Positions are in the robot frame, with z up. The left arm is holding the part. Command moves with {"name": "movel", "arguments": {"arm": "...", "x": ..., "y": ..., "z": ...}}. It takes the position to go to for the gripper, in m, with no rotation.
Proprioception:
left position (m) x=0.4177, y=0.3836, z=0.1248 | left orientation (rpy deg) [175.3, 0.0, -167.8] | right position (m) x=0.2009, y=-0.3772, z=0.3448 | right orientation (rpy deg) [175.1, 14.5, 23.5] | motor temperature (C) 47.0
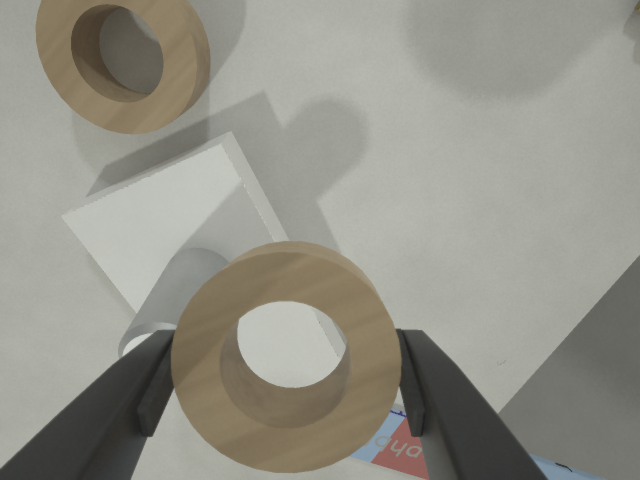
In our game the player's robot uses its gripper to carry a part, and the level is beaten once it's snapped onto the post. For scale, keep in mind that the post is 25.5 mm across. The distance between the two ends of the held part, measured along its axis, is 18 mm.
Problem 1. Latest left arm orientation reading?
[175.3, 0.0, -167.8]

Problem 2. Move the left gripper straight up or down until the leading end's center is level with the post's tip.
{"name": "movel", "arguments": {"arm": "left", "x": 0.4177, "y": 0.3836, "z": 0.1156}}

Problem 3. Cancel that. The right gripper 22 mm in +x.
{"name": "movel", "arguments": {"arm": "right", "x": 0.2229, "y": -0.3772, "z": 0.3448}}
